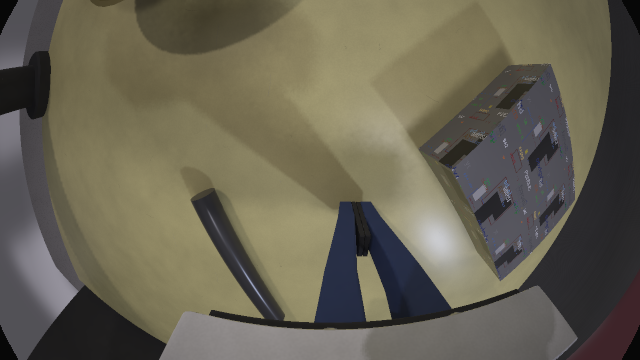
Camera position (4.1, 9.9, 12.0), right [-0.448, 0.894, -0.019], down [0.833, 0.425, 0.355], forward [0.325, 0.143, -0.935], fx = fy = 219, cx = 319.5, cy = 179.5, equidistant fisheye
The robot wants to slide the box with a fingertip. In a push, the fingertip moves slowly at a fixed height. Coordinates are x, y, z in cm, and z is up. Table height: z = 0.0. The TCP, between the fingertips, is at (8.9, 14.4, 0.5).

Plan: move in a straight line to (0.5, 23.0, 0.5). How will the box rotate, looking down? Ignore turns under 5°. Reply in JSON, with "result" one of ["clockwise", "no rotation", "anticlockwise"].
{"result": "clockwise"}
